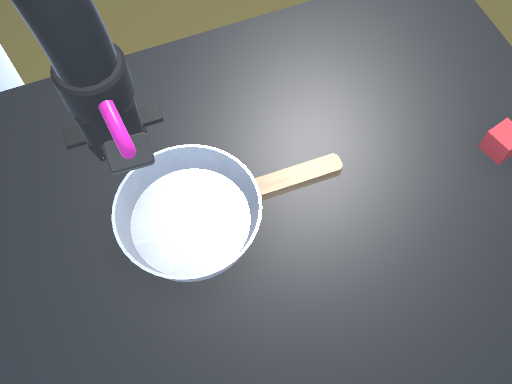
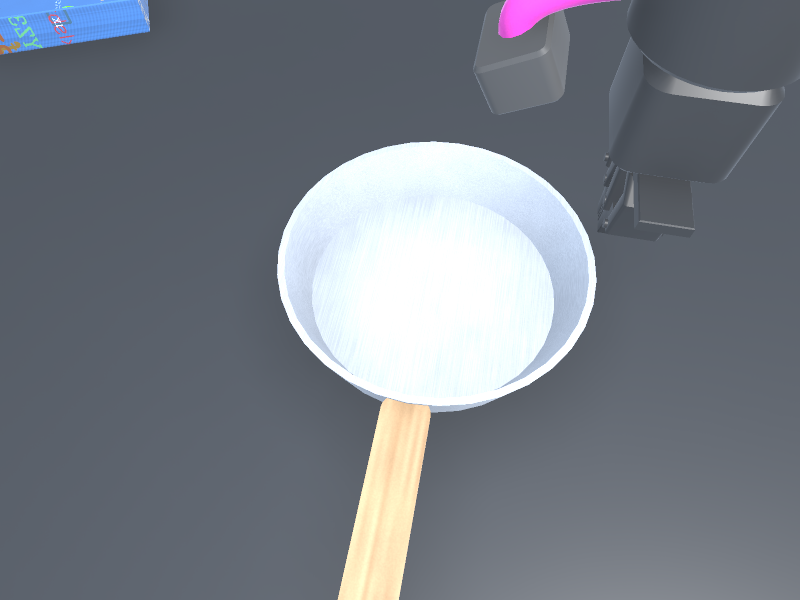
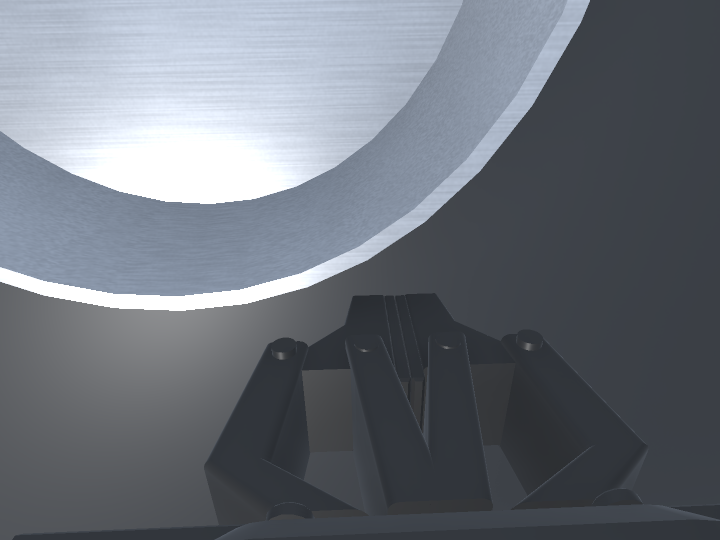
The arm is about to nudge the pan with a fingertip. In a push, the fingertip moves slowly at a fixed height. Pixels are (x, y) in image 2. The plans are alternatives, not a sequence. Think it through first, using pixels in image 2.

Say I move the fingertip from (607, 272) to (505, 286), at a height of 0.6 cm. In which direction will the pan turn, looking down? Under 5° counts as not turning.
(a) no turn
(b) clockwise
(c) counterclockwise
Center of mass: (431, 291)
The line of the push goes through the center of mass.
That leaves almost no lever to turn it.
Answer: a

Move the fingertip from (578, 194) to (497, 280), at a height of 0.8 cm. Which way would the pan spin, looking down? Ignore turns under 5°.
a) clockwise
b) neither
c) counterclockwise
Center of mass: (431, 291)
Looking along the push, its line passes 2.2 cm left of the center of mass.
Pushing on the left turns it clockwise.
Answer: a

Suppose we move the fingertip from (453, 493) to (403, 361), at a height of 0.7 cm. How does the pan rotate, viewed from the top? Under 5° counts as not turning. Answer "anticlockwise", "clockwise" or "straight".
Center of mass: (431, 291)
Looking along the push, its line passes 2.7 cm left of the center of mass.
Pushing on the left turns it clockwise.
Answer: clockwise

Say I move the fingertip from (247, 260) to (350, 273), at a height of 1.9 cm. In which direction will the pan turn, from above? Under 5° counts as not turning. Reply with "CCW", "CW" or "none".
Center of mass: (431, 291)
The line of the push goes through the center of mass.
That leaves almost no lever to turn it.
Answer: none

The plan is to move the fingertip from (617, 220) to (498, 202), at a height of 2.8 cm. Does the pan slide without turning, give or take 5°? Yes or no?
Center of mass: (431, 291)
Looking along the push, its line passes 5.3 cm right of the center of mass.
Pushing on the right turns it counterclockwise.
Answer: No

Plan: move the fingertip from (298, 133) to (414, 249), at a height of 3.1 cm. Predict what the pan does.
Center of mass: (431, 291)
Looking along the push, its line passes 0.1 cm left of the center of mass.
That leaves almost no lever to turn it.
Answer: It slides along with almost no turn.
